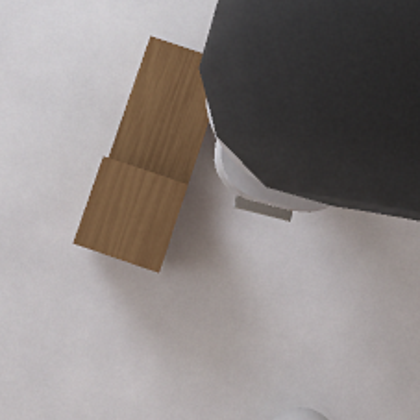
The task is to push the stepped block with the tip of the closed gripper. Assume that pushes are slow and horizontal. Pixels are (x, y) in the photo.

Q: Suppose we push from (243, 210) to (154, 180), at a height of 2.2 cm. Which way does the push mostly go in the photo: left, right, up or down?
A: left

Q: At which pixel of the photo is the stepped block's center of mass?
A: (146, 175)

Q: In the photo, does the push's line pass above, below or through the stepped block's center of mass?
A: Through it

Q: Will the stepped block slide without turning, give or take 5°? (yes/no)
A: yes
